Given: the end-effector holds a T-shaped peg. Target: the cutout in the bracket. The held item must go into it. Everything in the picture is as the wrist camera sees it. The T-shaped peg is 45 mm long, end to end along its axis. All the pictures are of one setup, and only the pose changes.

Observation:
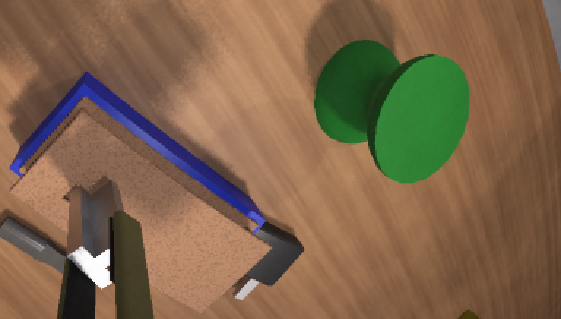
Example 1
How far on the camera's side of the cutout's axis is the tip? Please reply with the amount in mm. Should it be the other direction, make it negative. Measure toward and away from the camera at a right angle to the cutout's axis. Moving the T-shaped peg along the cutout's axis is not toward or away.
1.8
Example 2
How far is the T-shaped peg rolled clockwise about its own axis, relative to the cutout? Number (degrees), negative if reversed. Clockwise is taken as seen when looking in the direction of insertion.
11
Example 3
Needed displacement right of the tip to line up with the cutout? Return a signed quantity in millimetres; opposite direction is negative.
-1.4
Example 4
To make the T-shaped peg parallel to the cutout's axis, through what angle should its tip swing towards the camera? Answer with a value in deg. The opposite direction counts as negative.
4
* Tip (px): (99, 195)
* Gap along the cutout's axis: 3.1 mm

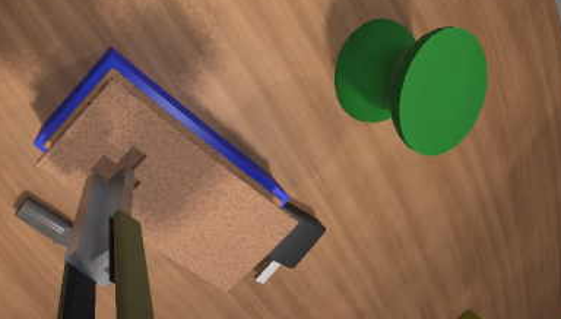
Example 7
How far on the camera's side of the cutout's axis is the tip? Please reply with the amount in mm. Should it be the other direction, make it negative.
-3.5
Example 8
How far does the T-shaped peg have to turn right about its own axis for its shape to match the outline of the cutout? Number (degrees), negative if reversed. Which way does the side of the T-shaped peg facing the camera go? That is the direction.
-5
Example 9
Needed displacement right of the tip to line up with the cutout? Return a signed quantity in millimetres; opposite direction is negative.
3.5
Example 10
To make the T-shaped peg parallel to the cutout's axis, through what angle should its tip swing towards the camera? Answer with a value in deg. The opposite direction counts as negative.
-6
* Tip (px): (115, 181)
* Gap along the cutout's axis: 4.0 mm

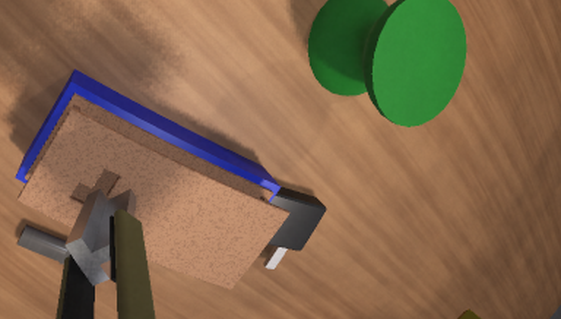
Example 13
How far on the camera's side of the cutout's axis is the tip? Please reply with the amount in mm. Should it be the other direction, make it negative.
-3.0
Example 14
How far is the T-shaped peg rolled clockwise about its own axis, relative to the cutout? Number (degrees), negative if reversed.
29
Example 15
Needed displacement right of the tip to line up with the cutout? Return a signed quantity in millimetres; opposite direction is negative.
-5.3
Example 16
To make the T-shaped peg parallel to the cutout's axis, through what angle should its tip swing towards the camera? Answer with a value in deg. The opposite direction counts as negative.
9
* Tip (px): (115, 202)
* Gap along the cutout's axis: 4.3 mm

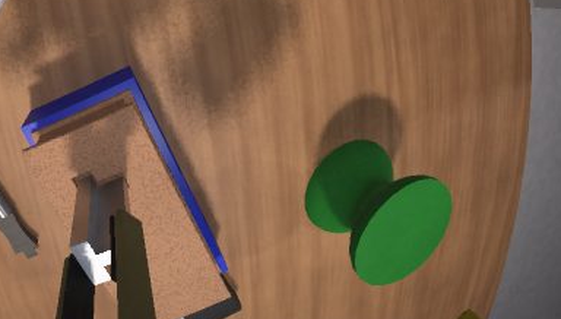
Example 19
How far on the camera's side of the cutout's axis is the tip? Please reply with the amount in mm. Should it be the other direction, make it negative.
0.0
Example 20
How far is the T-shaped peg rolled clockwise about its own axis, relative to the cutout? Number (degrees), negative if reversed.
0
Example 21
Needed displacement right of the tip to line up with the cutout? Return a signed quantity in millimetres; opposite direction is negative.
-0.9
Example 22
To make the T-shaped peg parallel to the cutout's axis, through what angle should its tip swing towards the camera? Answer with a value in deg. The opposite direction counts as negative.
0
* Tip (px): (106, 188)
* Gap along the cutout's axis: 0.2 mm

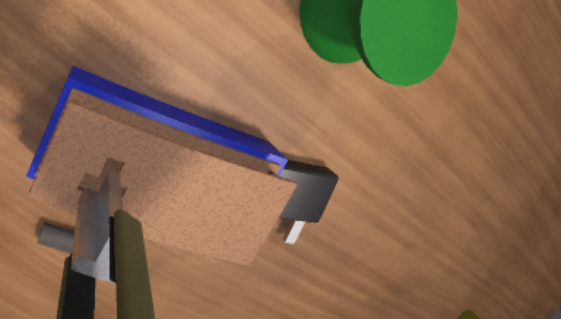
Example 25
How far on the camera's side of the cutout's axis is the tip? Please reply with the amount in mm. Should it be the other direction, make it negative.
0.2
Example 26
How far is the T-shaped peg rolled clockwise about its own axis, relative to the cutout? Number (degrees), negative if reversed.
0
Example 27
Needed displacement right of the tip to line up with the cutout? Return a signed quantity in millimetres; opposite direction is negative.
0.4
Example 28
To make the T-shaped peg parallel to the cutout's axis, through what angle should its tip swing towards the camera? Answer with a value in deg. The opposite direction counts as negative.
0
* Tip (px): (106, 189)
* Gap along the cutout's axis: 9.5 mm

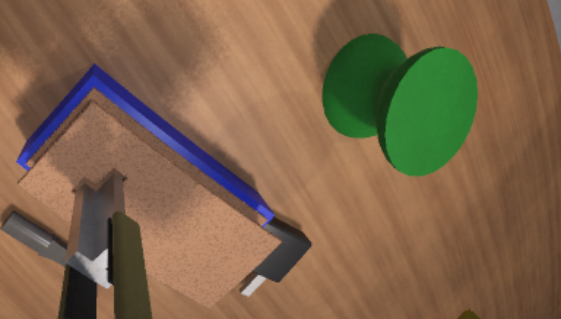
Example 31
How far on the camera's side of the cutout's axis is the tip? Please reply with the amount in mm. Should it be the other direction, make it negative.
0.0
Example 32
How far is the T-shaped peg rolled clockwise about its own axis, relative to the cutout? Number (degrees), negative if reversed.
0
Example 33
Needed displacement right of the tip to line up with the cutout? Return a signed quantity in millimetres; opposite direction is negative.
0.0
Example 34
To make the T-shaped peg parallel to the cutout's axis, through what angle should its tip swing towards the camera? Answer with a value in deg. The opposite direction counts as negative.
0
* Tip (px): (104, 190)
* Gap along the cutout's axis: 1.5 mm

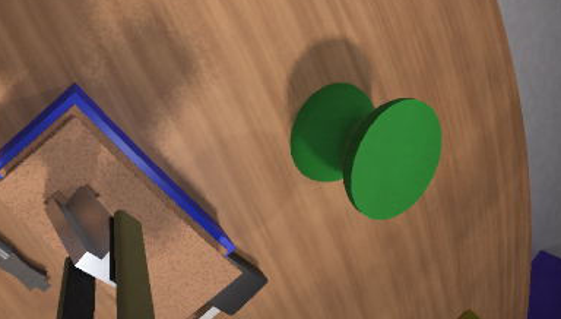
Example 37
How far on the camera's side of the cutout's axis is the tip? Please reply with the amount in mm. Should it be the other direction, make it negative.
1.2
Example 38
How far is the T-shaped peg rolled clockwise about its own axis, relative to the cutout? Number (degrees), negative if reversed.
-7
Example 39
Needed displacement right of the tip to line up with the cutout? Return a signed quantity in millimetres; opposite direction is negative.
1.3
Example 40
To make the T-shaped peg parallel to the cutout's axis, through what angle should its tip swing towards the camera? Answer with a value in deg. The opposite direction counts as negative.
4
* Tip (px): (72, 203)
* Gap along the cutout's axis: 2.7 mm

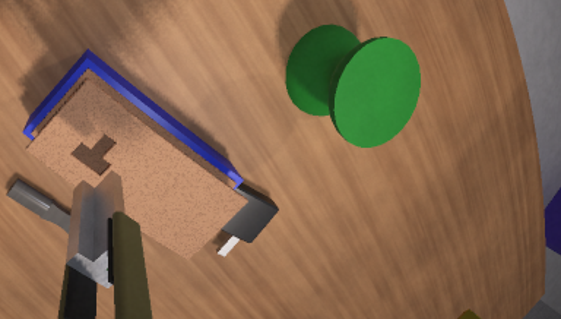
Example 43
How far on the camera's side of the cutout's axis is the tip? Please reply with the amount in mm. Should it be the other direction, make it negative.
2.2
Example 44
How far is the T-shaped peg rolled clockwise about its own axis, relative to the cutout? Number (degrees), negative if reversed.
0
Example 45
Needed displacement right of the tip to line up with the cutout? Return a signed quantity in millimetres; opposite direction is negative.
-1.5
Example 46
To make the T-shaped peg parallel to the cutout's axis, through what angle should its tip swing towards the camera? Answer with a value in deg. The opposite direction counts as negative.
-1
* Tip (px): (103, 187)
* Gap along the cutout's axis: 38.2 mm
